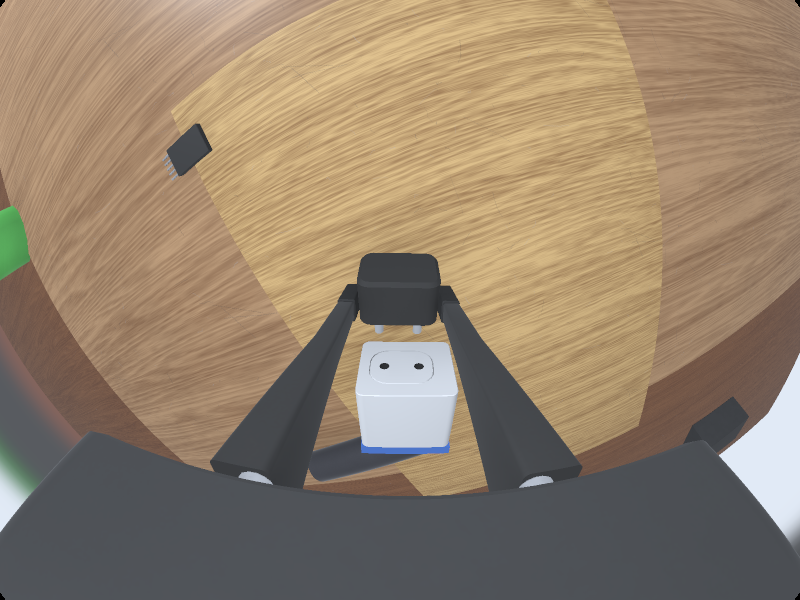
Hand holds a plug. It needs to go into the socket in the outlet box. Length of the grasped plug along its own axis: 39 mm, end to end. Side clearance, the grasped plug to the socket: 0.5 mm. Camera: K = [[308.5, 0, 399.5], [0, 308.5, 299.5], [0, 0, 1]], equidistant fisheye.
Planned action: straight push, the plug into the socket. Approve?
Not yet. Tilt the plug's back end 11° farther from the camera, pivoting on its leading end. Shift the plug 2 mm right and 1 mm farther from the camera. Then slide it straight in.
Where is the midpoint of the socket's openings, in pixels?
[401, 366]
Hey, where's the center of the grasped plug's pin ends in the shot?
[398, 331]
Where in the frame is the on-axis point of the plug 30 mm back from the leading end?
[398, 283]
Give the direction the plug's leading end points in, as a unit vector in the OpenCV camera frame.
[-0.01, 0.77, 0.63]
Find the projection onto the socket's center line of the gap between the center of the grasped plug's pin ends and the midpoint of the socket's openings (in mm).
24 mm
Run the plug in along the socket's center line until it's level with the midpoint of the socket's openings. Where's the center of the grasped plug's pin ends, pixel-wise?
[398, 367]
